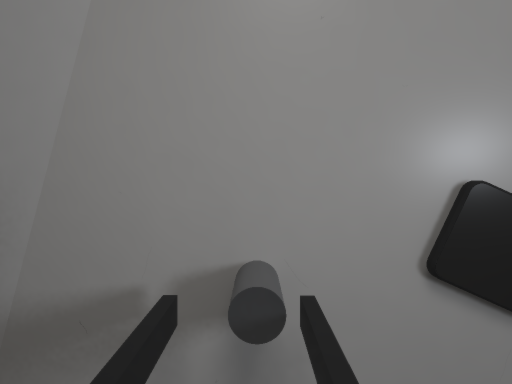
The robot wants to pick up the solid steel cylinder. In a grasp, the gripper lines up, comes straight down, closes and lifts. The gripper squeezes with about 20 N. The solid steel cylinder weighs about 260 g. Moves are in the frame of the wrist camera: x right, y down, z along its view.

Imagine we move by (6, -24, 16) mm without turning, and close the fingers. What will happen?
A finger catches its edge, and pushes it aside.

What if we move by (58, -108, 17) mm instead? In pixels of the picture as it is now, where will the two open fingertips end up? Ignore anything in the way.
(276, 128) and (386, 128)

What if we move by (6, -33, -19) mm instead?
(178, 261) and (316, 261)
